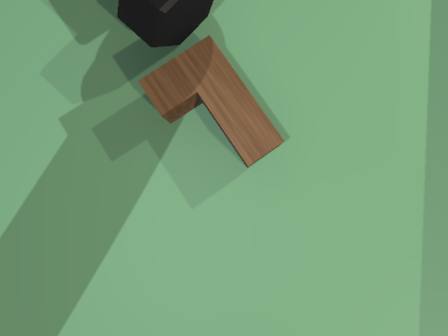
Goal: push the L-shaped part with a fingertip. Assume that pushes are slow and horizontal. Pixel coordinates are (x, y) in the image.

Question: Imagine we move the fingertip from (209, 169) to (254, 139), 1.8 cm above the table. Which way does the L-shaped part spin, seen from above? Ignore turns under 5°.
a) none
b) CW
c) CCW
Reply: c

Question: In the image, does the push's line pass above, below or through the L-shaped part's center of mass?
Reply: Below it

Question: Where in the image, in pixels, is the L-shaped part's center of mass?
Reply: (215, 101)
